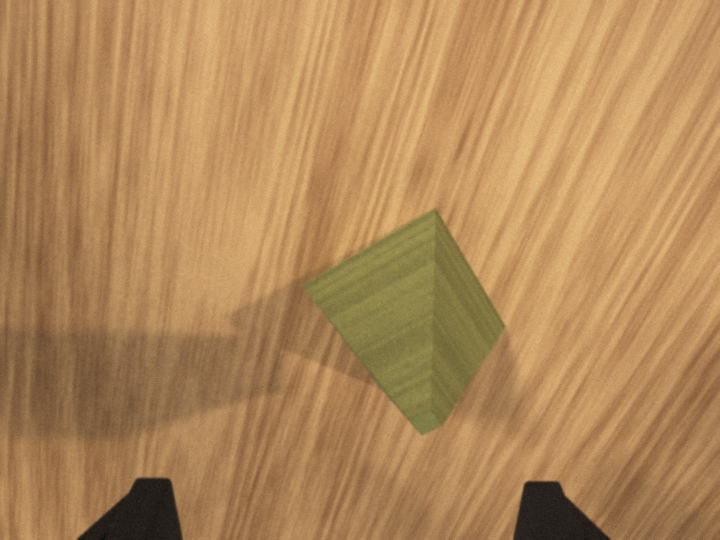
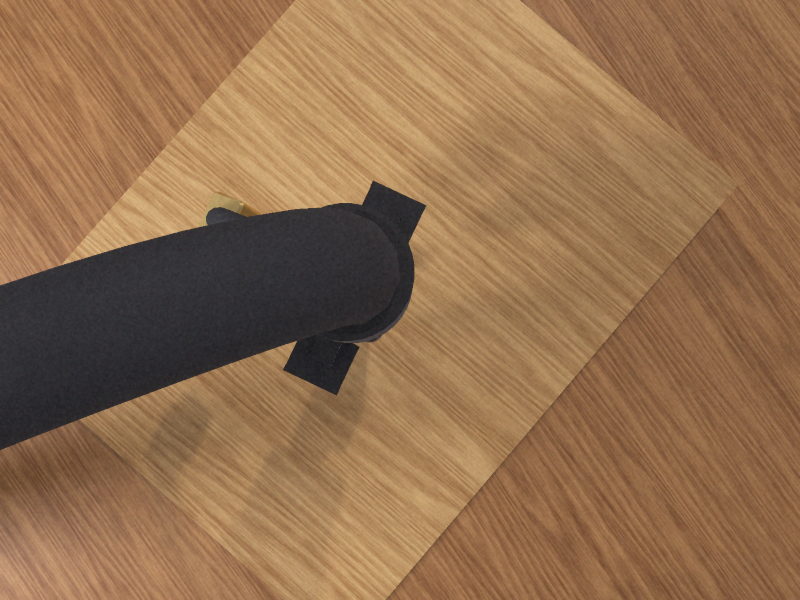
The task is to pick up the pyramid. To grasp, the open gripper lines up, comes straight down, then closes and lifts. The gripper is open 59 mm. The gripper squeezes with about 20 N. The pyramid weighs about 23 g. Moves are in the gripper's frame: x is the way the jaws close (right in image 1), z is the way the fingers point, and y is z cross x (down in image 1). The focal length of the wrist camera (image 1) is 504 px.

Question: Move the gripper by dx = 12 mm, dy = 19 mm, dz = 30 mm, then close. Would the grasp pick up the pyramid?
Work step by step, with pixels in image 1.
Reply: Open fingertips: (279, 467) and (520, 469)
Their height above the table: 25 mm
Way in: clear.
Between the pads: nothing. They close 10 mm to the side of it.
Answer: No.

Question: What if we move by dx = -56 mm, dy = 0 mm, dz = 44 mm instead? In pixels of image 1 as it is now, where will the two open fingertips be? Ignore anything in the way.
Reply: (13, 365) and (246, 368)

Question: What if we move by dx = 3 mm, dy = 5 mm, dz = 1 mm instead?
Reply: (199, 530) and (524, 533)
